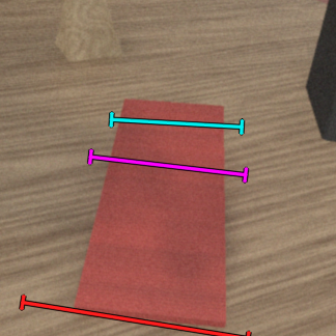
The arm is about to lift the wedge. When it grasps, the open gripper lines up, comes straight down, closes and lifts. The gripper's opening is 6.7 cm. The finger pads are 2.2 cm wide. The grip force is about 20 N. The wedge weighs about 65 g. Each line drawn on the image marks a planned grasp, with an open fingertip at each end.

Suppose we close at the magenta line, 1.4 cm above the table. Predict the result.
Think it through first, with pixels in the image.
Open fingertips: [90, 156] and [245, 174]
Way in: clear.
The fingers overlap it by 0.5 cm from their tips.
Width at the pads: 4.9 cm
Once gripped, the pads press on it head-on.
Weight: about 65 g
Center of mass: [166, 175], 0.0 cm horizontally from the middle of where it's gripped
The pads can hold that.
Answer: It's held firmly, and lifts cleanly.
